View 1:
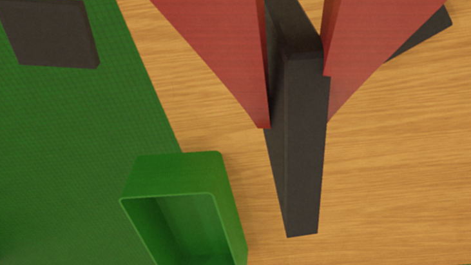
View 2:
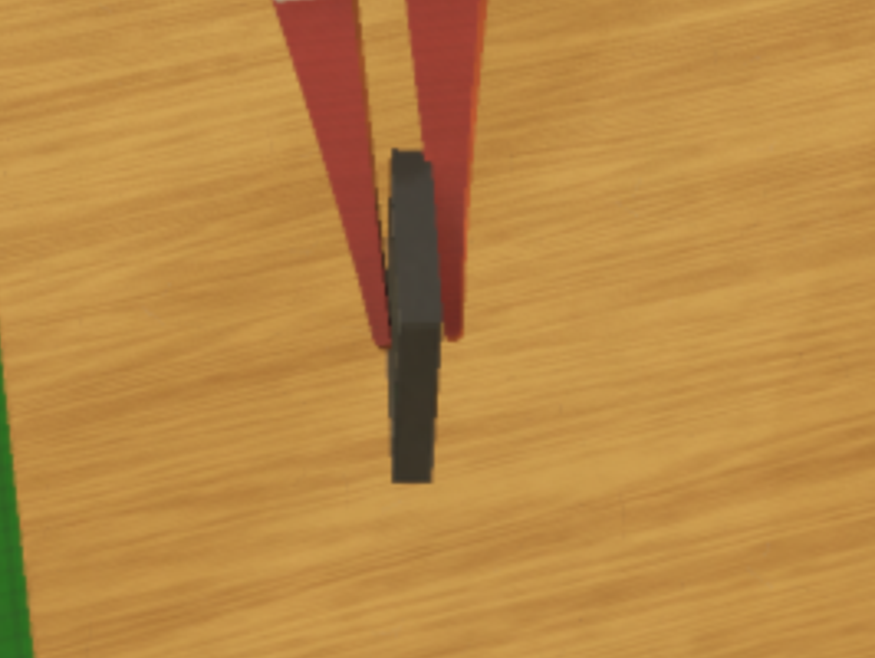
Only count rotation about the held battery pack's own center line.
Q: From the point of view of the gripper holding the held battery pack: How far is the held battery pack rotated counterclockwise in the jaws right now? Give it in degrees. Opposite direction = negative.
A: 10.1

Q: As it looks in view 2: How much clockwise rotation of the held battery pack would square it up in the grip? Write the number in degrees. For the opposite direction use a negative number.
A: -10.1

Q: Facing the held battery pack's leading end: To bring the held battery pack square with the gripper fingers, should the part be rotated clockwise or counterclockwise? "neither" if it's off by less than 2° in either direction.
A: counterclockwise

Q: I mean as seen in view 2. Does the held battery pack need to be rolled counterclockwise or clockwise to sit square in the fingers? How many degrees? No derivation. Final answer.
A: counterclockwise, 10.1°

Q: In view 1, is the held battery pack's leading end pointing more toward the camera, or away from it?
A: away
